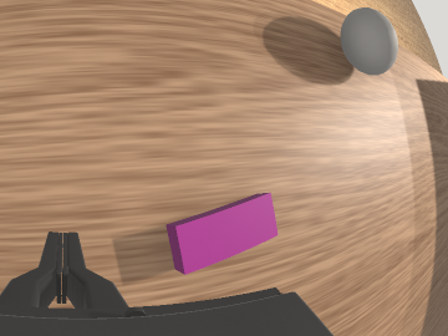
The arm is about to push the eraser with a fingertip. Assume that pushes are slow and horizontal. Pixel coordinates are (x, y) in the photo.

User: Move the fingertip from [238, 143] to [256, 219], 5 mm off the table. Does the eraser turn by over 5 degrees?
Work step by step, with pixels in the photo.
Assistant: In the photo, it goes mostly down.
The center of mass is at [226, 230].
The push's line passes right of the center of mass.
Pushing down, right of the center of mass, turns it clockwise.
Answer: Yes
